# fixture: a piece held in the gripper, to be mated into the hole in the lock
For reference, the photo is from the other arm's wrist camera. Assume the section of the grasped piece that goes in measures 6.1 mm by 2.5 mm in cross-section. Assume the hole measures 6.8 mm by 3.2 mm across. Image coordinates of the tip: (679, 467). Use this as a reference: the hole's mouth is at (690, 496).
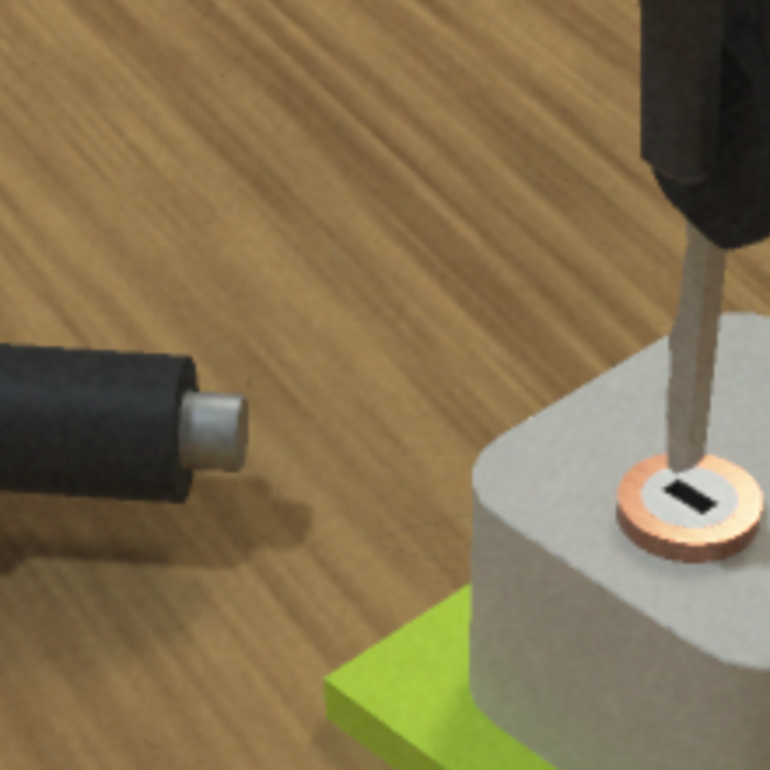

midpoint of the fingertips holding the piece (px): (717, 149)
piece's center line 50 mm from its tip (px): (718, 79)
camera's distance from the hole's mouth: 27.5 cm
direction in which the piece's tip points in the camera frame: [-0.05, 0.73, 0.68]
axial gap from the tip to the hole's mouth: 11.9 mm
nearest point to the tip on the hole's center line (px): (698, 419)
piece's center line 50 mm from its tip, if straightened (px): (718, 79)
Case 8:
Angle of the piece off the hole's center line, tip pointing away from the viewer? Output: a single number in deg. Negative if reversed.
0
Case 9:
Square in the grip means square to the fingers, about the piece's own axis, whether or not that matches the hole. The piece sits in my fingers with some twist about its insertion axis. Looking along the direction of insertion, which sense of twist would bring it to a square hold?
Counterclockwise
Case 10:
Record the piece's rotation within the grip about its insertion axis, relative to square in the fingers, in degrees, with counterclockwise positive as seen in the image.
-18°
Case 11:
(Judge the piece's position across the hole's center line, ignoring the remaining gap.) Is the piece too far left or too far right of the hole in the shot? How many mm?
Left, 1.6 mm
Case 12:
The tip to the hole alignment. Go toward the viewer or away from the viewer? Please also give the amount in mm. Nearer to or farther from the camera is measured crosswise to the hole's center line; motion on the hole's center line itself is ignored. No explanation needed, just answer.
away, 9.5 mm
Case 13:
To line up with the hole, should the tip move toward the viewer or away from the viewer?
away
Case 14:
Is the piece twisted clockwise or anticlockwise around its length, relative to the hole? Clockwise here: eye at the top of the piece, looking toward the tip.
clockwise
